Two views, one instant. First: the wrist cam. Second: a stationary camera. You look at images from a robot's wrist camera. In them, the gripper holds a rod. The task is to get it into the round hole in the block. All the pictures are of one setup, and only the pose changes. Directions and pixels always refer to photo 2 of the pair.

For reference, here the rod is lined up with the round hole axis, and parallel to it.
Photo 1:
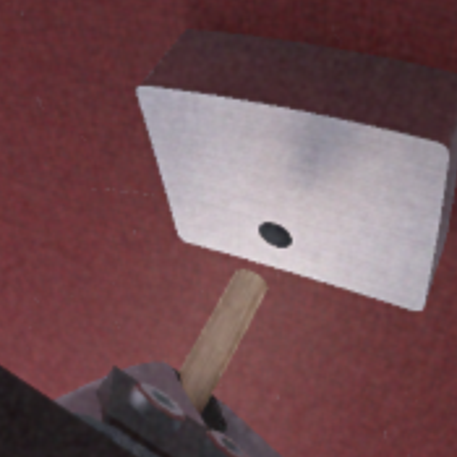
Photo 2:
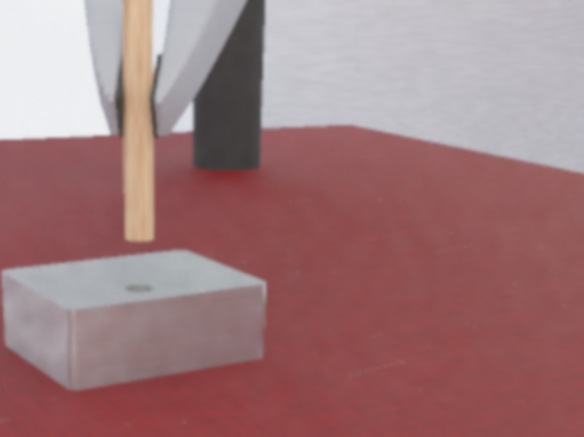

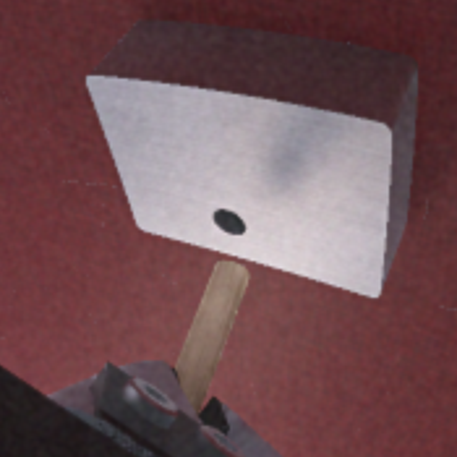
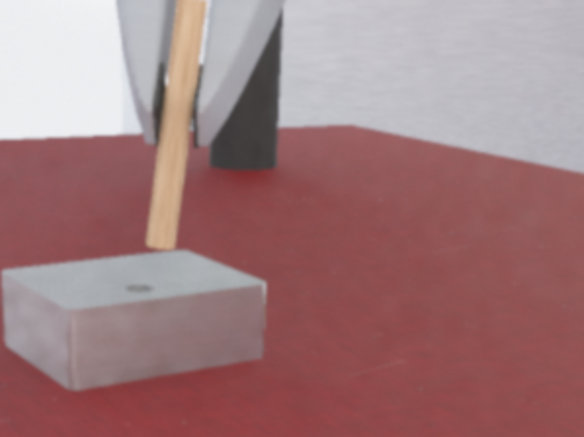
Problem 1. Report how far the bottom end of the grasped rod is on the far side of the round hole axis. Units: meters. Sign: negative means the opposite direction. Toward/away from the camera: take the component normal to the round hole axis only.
0.0019

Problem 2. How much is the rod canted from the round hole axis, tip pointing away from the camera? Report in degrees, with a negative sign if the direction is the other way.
-1

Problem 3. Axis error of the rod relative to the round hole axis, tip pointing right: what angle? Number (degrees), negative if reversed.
-7

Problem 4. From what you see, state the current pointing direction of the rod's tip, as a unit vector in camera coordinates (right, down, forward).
[-0.15, 0.92, 0.37]

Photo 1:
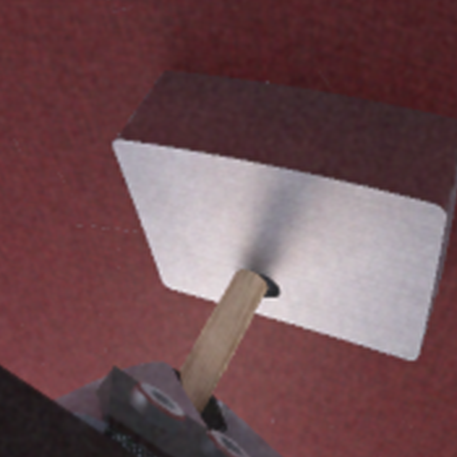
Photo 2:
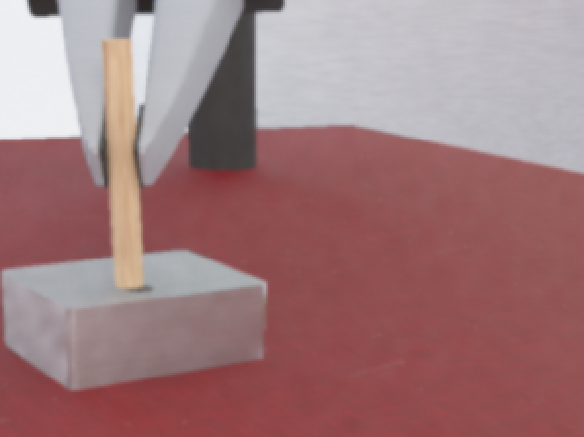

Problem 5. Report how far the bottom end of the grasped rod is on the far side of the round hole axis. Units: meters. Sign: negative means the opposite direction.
0.0006

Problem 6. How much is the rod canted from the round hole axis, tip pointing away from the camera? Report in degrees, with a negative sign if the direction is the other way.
-1

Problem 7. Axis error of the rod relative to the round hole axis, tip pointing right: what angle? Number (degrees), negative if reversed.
2

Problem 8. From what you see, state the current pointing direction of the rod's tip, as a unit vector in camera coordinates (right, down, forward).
[0.02, 0.92, 0.39]
